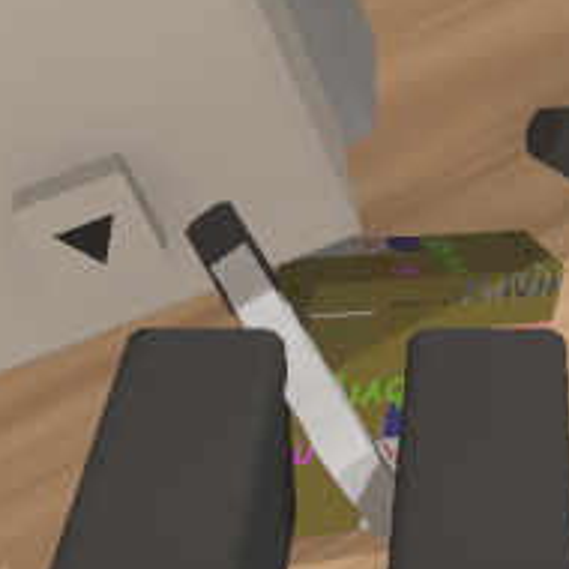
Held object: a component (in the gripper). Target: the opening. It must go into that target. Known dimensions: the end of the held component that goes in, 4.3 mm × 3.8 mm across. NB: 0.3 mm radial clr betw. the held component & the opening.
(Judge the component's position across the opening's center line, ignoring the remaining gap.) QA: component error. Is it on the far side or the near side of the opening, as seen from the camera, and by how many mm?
Near side, 1.5 mm
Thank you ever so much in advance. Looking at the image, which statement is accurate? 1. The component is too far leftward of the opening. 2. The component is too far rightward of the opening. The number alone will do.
2
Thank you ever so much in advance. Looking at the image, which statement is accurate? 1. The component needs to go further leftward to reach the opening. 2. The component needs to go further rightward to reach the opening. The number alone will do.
1
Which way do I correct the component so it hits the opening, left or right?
left
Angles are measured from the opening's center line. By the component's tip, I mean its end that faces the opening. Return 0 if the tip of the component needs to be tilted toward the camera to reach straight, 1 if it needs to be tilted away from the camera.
0
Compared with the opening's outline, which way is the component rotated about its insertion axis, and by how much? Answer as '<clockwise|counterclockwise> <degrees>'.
counterclockwise 7.4
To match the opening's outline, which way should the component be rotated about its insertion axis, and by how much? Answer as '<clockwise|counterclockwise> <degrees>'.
clockwise 7.4
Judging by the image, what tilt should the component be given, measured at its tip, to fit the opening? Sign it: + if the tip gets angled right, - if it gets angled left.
13.6°
